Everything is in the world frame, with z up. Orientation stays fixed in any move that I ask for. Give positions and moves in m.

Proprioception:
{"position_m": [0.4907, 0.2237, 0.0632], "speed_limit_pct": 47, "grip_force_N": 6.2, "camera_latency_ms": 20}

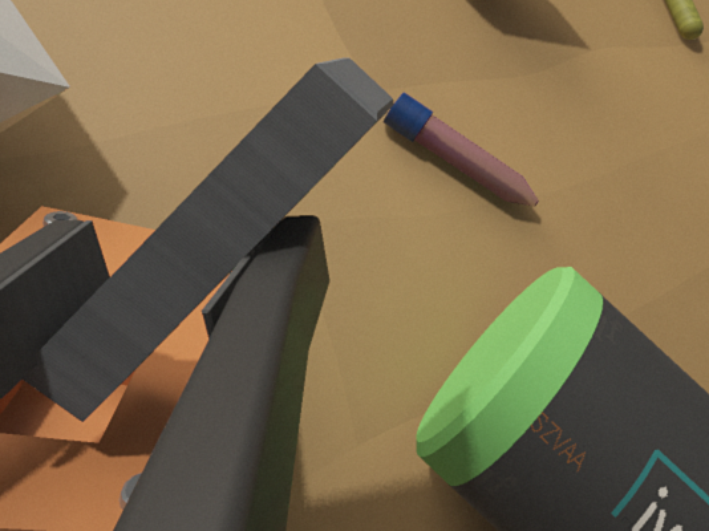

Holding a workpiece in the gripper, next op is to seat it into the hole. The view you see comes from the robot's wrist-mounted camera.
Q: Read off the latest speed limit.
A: 47%

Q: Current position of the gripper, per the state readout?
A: [0.4907, 0.2237, 0.0632]

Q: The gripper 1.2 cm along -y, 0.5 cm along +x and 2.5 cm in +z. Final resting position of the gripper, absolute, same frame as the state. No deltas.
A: [0.4957, 0.2117, 0.0882]
